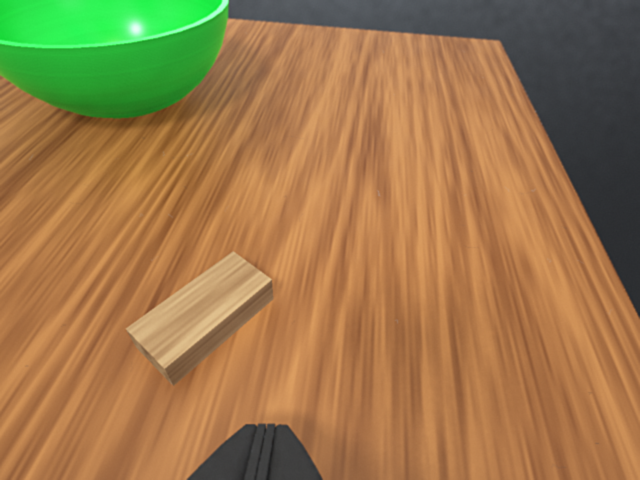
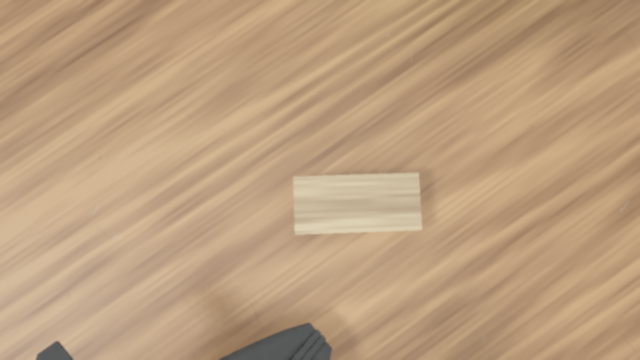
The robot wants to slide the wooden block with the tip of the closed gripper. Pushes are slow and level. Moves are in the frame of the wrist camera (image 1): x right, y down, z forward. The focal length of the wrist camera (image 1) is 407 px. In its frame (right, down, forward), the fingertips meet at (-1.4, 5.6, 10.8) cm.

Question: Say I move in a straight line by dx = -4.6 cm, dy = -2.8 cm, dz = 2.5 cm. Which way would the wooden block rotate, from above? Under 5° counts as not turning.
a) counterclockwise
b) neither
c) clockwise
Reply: c

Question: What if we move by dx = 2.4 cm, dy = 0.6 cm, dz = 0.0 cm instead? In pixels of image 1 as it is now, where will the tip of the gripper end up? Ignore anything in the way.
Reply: (358, 472)

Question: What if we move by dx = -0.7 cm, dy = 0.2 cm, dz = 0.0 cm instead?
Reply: (239, 457)
